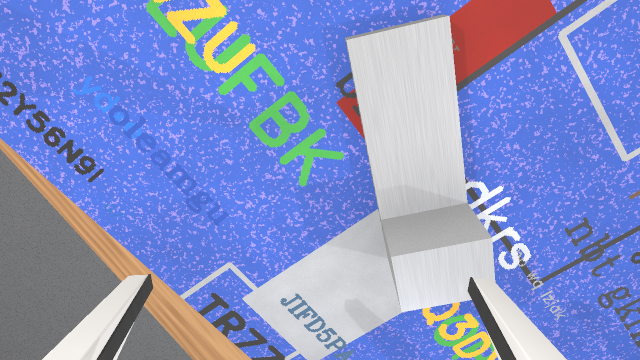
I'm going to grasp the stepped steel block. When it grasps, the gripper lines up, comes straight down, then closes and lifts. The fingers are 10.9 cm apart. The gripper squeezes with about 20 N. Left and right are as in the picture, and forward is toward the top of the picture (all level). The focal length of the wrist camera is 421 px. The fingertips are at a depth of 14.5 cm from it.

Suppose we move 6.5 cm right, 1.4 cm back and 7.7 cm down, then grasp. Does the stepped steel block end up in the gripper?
No

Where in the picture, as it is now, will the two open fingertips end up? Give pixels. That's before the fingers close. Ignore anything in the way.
(333, 210) and (540, 212)

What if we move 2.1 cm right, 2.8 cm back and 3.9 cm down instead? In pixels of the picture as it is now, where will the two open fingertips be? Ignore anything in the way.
(240, 277) and (478, 280)

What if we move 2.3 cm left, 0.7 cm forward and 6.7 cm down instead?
(153, 182) and (378, 184)
